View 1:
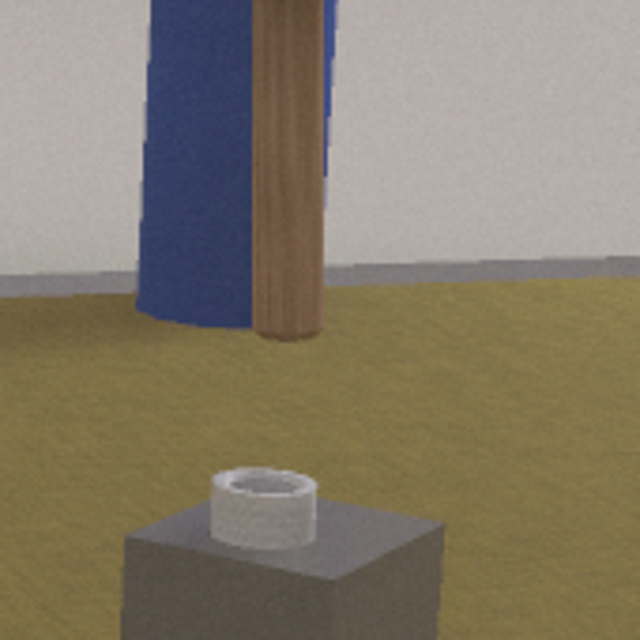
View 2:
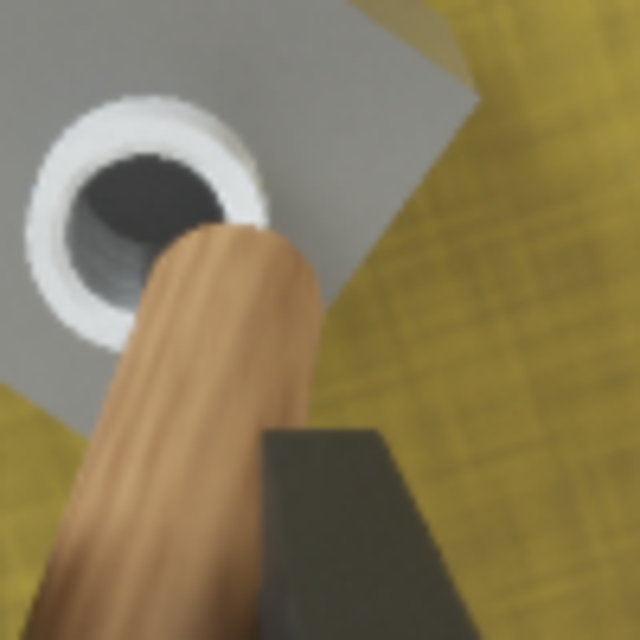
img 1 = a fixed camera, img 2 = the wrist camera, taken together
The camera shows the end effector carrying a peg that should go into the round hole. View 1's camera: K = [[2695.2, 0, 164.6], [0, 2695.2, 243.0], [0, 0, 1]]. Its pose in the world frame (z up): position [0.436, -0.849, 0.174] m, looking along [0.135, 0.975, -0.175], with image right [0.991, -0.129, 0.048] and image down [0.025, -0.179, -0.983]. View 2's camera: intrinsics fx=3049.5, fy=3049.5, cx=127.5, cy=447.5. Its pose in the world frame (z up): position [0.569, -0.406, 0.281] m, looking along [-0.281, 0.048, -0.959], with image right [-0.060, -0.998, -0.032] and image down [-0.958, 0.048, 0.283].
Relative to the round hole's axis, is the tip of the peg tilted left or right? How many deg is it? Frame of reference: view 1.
right, 3°

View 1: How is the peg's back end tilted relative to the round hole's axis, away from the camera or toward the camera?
away

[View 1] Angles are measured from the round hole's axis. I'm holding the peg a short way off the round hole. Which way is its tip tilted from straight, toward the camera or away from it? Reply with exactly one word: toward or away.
toward

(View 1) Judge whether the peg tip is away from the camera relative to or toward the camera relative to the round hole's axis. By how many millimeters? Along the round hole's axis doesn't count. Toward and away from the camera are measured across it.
toward, 6.5 mm

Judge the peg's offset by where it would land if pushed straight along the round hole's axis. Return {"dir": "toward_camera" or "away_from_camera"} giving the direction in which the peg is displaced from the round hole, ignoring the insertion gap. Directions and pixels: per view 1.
{"dir": "toward_camera"}

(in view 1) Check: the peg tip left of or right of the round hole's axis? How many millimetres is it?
right, 2.5 mm

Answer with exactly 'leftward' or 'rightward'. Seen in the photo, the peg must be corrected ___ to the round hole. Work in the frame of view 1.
leftward

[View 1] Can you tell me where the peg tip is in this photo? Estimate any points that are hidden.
(287, 338)

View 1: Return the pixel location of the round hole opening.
(265, 482)

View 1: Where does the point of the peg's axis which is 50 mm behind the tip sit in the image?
(287, 46)

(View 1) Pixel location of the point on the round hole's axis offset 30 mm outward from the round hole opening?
(274, 315)

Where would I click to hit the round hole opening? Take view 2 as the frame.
(146, 237)

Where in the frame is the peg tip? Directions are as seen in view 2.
(234, 301)

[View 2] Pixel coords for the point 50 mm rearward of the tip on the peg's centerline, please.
(165, 570)

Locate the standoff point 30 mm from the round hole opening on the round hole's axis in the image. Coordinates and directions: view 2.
(134, 334)

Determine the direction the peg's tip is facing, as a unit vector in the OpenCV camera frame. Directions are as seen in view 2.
[0.11, -0.33, 0.94]

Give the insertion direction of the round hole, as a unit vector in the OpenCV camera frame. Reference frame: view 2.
[0.03, -0.28, 0.96]

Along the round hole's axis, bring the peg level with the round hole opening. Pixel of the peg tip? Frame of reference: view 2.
(234, 216)

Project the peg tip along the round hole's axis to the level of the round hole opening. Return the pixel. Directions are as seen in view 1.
(278, 492)
